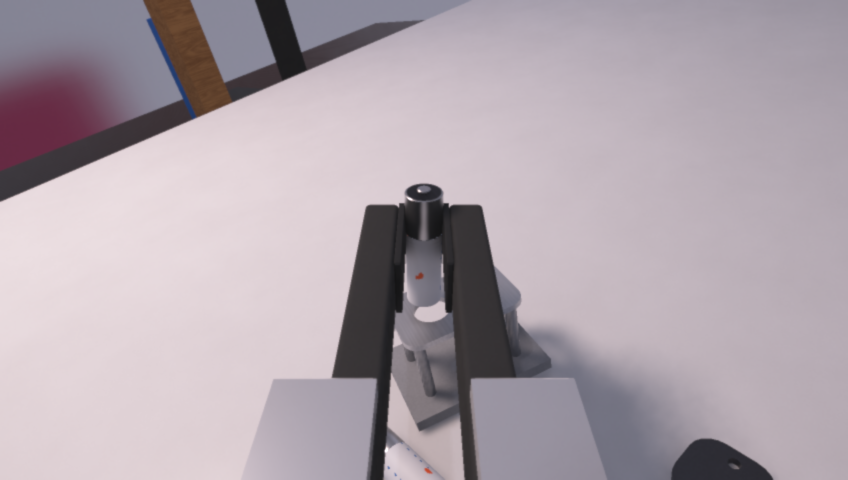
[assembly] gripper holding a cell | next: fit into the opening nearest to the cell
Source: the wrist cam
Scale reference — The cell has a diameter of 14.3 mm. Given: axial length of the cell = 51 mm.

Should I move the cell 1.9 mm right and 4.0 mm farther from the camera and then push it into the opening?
No. That move goes the wrong way. Swing the cell's rear end 10.3° left, pivoting on its bottom. Shift the cell 1.9 mm right and 4.0 mm closer to the camera. Then push it straight in.

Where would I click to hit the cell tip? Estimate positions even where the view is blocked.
(424, 296)

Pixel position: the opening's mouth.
(431, 308)

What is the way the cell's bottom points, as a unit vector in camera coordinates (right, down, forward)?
[0.00, 0.83, 0.56]

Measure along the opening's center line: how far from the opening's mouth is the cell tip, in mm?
4.1 mm

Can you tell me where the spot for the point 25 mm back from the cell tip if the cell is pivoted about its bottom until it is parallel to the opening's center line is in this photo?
(412, 248)

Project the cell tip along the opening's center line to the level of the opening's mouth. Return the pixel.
(425, 303)

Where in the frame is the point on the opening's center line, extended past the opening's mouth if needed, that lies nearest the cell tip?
(429, 301)
